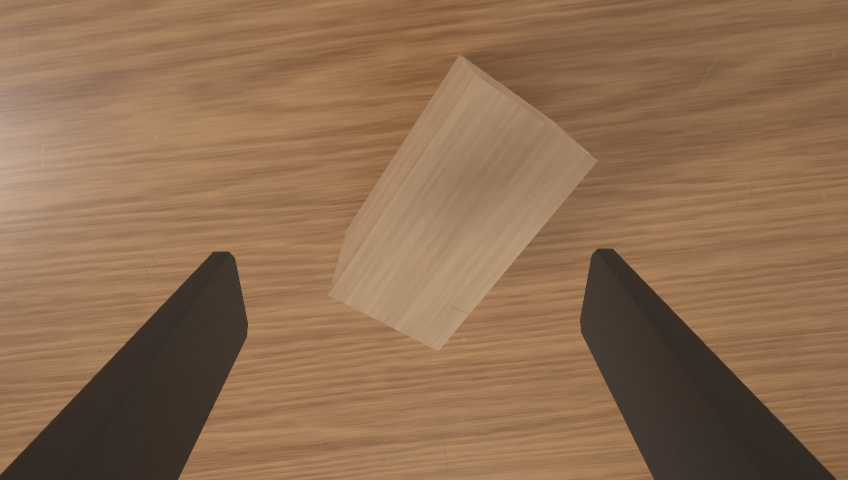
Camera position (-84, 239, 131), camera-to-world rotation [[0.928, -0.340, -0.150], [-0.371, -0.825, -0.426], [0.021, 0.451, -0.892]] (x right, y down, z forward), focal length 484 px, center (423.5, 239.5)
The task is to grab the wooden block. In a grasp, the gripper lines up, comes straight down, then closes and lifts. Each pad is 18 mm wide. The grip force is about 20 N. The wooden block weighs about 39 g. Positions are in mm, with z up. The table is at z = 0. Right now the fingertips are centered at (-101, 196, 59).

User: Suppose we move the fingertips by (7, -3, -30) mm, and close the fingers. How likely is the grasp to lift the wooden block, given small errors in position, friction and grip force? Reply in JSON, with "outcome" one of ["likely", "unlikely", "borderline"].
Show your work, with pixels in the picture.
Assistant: Open fingertips: (315, 223) and (576, 221)
Their height above the table: 30 mm
Way in: clear.
The fingers overlap it by 6 mm from their tips.
Width at the pads: 46 mm
Once gripped, the pads press on it head-on.
Weight: about 39 g
Center of mass: (449, 201), 0 mm horizontally from the middle of where it's gripped
The pads can hold that.
Answer: {"outcome": "likely"}
